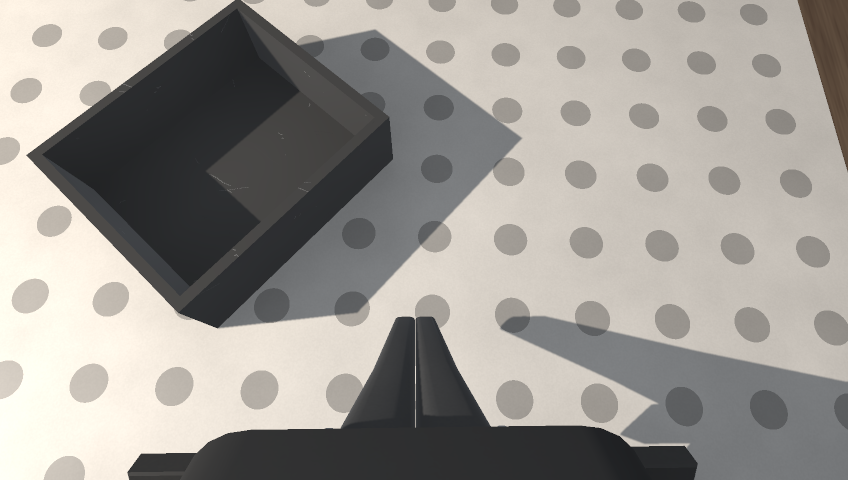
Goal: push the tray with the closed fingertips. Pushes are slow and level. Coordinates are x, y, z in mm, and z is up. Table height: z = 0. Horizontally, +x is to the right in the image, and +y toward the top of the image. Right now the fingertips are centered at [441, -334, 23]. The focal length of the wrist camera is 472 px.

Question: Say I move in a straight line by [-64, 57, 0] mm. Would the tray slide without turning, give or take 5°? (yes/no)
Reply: yes

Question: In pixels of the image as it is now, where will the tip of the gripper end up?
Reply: [249, 173]

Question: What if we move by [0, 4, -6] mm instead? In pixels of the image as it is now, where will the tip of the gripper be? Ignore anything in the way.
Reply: [415, 315]

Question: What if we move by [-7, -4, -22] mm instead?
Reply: [397, 341]
